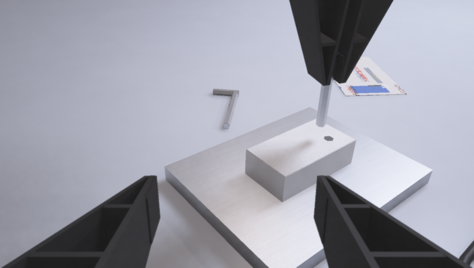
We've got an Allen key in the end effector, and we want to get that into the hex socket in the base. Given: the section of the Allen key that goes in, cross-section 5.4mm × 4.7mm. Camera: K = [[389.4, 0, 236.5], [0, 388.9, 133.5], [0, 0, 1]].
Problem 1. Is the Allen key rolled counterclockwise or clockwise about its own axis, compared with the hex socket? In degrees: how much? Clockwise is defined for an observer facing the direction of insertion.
Can't tell exactly from this view: probably between 50° clockwise and 3° clockwise. I'd look again from closer, or from another side.
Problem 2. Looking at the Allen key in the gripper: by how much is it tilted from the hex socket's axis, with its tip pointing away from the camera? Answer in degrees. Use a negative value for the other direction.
3
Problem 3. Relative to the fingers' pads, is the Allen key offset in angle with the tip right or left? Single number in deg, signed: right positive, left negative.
2
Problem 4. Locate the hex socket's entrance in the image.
(328, 138)
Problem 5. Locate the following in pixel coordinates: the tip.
(320, 125)
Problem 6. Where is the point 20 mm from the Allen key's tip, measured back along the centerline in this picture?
(325, 93)
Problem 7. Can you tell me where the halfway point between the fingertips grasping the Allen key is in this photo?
(326, 78)
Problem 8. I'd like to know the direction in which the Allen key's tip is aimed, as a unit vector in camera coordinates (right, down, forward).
[0.00, 0.82, 0.57]
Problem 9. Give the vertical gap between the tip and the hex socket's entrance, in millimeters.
9 mm
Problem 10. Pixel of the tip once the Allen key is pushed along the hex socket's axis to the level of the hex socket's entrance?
(318, 138)
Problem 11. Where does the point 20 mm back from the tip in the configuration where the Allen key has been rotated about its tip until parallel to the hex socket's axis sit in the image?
(325, 92)
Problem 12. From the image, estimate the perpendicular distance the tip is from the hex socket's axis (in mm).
6 mm
